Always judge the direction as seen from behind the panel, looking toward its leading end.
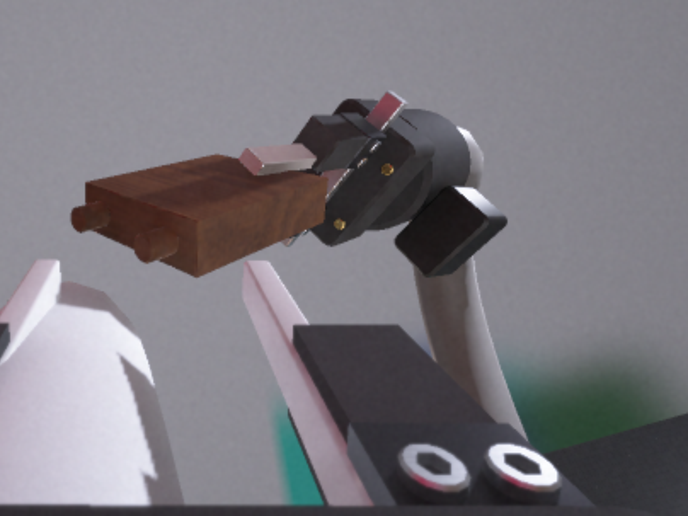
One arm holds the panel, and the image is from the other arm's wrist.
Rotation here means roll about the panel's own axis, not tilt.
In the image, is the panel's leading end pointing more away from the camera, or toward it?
Toward
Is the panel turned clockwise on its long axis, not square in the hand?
Yes
